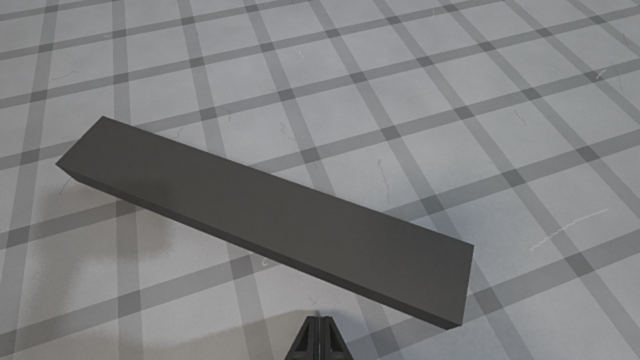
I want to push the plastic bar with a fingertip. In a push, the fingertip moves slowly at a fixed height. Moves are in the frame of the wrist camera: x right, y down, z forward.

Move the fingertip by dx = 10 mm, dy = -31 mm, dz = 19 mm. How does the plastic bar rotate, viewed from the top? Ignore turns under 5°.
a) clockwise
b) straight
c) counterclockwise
c
